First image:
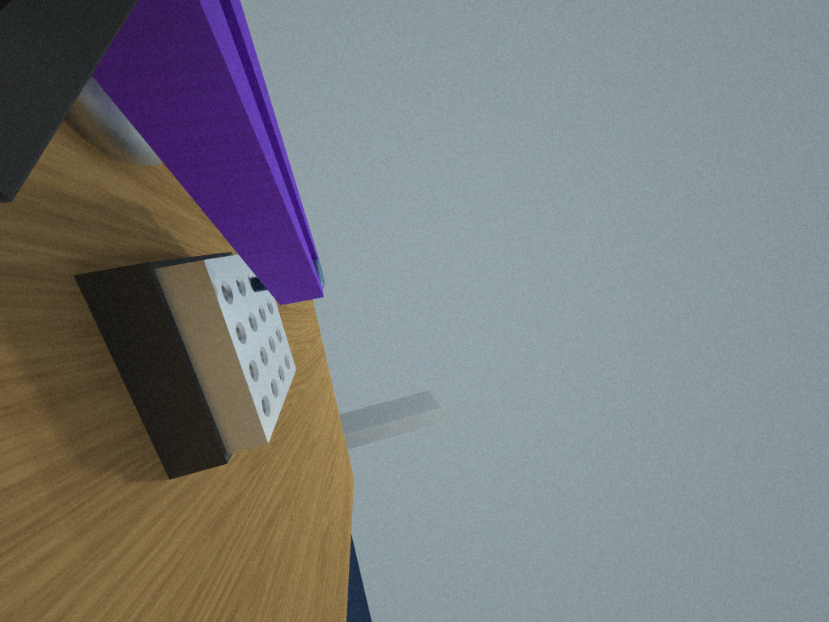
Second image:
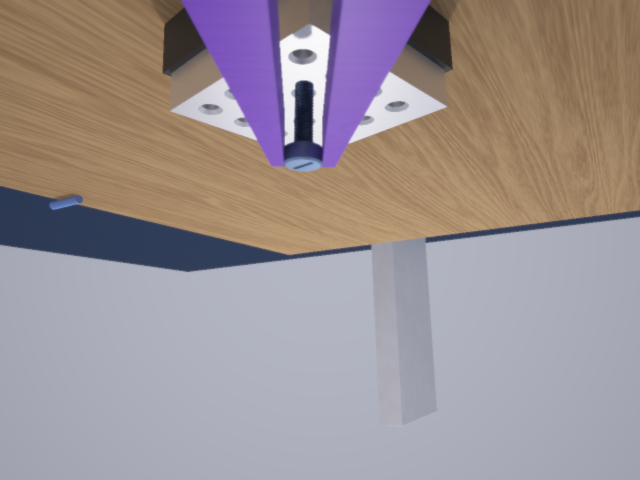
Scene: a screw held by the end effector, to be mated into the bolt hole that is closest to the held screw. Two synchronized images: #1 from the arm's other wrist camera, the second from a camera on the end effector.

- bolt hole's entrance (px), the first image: (227, 292)
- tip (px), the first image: (253, 284)
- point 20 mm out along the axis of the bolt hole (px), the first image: (282, 281)
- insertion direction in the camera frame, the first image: [-0.96, 0.22, -0.15]
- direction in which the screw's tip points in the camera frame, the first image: [-0.97, 0.19, -0.14]
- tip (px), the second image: (304, 84)
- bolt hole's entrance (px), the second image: (302, 56)
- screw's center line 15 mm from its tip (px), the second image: (303, 131)
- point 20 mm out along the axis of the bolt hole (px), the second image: (303, 117)
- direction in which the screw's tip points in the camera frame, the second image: [0.01, -0.98, 0.19]
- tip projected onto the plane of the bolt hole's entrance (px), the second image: (303, 54)
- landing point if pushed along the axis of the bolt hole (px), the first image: (226, 290)
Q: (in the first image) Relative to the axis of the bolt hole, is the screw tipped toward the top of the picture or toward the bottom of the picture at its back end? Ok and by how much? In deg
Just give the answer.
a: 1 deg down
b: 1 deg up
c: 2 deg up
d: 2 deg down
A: d
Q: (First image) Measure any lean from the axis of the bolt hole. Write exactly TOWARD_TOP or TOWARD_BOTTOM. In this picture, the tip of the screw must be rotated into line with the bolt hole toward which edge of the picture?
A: TOWARD_BOTTOM
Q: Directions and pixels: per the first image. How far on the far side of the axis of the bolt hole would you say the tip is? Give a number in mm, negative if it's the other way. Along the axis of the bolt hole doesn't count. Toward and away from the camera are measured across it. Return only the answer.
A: -1
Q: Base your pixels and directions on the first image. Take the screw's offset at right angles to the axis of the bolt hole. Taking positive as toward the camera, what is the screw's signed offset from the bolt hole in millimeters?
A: +1 mm
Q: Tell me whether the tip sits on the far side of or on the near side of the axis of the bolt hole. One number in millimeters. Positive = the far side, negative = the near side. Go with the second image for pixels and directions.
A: -1
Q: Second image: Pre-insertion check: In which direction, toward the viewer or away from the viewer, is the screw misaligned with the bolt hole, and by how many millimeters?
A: Toward the viewer, 1 mm
